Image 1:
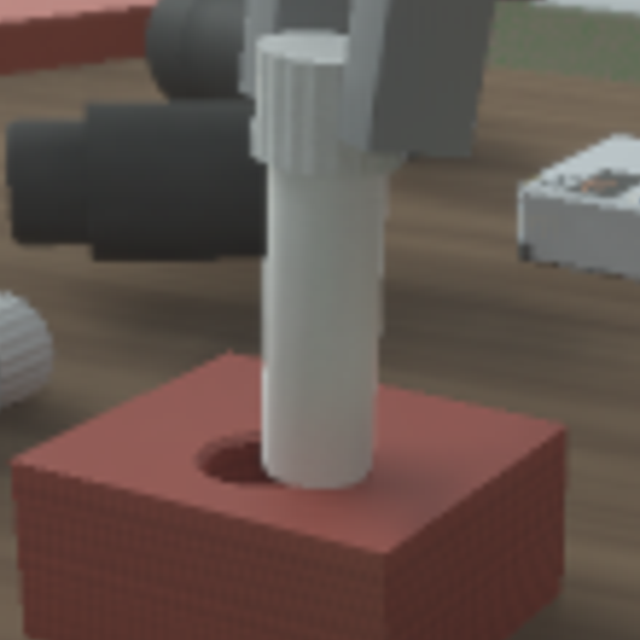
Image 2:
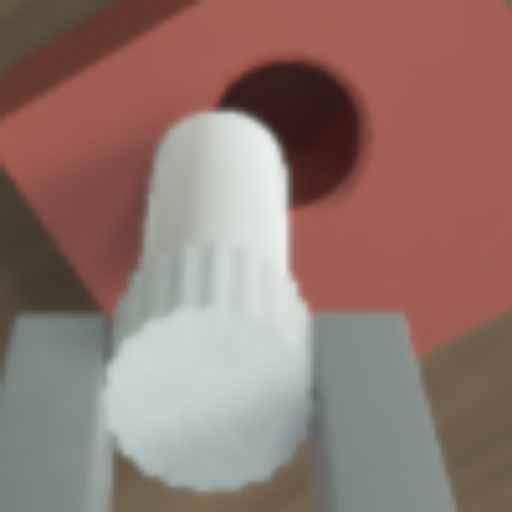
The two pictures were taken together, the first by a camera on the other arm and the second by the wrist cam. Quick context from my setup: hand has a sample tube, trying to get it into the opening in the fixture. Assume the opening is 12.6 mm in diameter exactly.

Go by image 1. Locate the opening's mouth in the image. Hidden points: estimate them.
[268, 457]
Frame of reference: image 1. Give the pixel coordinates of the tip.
[316, 468]
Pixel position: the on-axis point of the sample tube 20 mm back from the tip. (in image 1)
[324, 266]
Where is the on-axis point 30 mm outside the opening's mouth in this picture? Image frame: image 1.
[260, 151]
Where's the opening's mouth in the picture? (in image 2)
[285, 139]
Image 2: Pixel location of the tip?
[218, 169]
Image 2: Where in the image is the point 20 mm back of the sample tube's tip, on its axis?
[214, 270]
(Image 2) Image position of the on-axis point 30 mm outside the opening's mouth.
[304, 277]
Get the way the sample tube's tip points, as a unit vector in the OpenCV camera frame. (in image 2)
[0.00, -0.51, 0.86]
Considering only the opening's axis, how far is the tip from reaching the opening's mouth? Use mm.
0.4 mm
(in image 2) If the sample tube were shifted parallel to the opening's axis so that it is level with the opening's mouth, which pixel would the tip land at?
[218, 168]
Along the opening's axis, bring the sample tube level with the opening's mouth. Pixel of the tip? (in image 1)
[316, 472]
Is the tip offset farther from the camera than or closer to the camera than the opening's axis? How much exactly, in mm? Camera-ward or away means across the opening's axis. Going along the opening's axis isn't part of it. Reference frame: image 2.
1.9 mm farther
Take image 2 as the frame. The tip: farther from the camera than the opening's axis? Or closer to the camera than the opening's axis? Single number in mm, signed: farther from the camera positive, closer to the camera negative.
1.9
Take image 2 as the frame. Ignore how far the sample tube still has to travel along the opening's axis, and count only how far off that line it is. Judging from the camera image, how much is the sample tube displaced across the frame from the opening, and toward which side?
5.7 mm toward the left
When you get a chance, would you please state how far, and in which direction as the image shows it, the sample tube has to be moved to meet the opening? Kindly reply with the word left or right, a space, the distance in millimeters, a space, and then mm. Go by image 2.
right 5.7 mm
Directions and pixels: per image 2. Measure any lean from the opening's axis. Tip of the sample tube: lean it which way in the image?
Left
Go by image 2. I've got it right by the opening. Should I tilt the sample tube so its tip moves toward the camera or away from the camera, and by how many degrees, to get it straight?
Tip away from the camera, 2°
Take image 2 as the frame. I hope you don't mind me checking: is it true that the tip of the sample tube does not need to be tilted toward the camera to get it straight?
Yes
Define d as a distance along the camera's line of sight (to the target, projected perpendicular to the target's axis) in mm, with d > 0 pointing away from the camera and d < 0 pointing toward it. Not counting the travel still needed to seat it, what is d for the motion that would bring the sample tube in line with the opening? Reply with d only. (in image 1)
3.9
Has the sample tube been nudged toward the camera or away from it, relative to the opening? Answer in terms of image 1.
Toward it
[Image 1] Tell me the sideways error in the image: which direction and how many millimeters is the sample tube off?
Right, 4.5 mm
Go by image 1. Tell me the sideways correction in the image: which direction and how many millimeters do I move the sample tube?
Left, 4.5 mm
